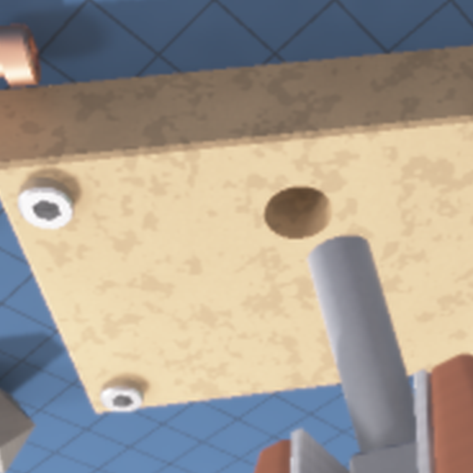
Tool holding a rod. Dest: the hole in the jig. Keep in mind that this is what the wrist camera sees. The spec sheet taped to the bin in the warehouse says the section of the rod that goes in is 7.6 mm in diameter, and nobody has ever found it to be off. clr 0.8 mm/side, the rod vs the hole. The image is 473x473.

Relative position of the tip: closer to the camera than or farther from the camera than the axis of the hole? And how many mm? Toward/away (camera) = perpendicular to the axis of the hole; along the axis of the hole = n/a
9.5 mm closer

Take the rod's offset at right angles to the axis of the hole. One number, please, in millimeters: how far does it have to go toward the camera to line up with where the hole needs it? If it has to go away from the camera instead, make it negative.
-9.5 mm

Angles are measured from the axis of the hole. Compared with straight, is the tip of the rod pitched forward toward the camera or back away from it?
The tip is pitched forward toward the camera.

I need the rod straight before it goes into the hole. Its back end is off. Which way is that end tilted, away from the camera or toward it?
Away from the camera.

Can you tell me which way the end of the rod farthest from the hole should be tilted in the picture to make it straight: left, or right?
Left

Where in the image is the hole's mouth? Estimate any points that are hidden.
(298, 213)

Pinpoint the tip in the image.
(339, 254)

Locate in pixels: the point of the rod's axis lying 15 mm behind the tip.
(371, 370)

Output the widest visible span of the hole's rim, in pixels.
69

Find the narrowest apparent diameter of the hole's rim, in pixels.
52

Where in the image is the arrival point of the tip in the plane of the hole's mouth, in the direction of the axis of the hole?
(320, 150)

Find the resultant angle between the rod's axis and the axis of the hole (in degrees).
13
